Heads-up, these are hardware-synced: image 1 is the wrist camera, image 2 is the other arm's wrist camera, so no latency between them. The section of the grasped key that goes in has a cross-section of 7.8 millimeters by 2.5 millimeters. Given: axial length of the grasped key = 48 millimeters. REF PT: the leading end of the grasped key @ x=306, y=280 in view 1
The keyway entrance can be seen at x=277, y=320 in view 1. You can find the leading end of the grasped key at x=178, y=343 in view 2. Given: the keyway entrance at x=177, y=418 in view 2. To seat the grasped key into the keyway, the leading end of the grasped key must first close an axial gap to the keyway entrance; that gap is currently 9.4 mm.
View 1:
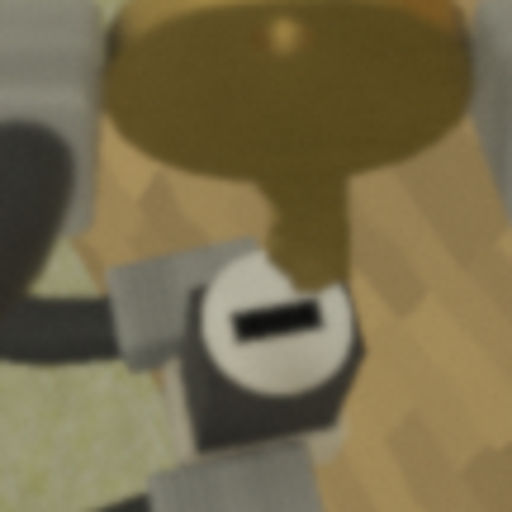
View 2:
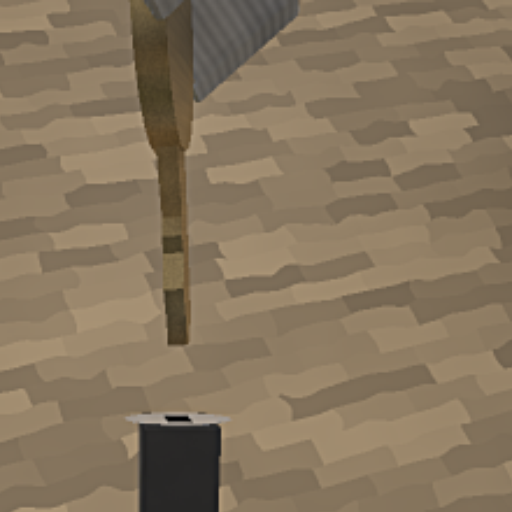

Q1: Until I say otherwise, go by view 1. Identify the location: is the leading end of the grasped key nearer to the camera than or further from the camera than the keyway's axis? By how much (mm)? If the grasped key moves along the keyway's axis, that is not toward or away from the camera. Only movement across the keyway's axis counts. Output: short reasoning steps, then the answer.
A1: View 1: tip at x=306, y=280, keyway at x=277, y=320
View 2: tip at x=178, y=343, keyway at x=177, y=418
Let g be the gap along the axis, d the offset away from view 1's camera, and s the offset to the right in view 1
s ≈ 1.6 mm
In view 1 it looks 4.0 mm out along the axis: 0.35 g + 0.94 d - 0.01 s = 4.0
In view 2 it looks 9.5 mm out along the axis: 0.99 g + 0.04 d + 0.1 s = 9.5
Solving: g = 9.4 mm, d = 0.8 mm
So: 0.8 mm further
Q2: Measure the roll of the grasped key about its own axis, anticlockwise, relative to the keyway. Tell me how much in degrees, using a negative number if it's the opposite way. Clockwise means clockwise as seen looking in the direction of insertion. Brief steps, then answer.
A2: Across its tip, its midline runs from x=293, y=281 to x=320, y=280
Matched to the keyway, that would run from x=293, y=284 to x=320, y=277
So it's rolled about 11° clockwise
So: -11
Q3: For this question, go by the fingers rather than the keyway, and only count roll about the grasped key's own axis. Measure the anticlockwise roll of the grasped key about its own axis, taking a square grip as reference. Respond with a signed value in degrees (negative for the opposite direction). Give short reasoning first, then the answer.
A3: Across its tip, its midline runs from x=293, y=281 to x=320, y=280
Square in the fingers, that would run from x=293, y=281 to x=320, y=280
So it's rolled about 0°
So: 0
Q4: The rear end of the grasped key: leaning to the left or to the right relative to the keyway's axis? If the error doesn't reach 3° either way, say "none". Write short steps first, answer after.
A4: Tip at x=306, y=280
30 mm back along its center line: x=290, y=111
If it were straight, that would be at x=352, y=127
The difference has a component of 64.6 px to the left
At about 14.0 px/mm, that's 64.6 / 14.0 = 4.6 mm
Its rear end leans asin(4.6 / 30) = 9° that way, so its tip points to the right
So: left
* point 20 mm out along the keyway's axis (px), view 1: x=300, y=236
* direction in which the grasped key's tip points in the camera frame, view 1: [0.11, 0.53, 0.84]
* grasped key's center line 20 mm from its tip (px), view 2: x=171, y=172
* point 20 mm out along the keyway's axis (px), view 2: x=181, y=254
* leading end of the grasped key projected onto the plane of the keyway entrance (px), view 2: x=177, y=417
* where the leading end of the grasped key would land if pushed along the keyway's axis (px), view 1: x=295, y=318
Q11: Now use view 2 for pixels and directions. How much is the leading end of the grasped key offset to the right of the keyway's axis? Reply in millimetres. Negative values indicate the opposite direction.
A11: -0.1
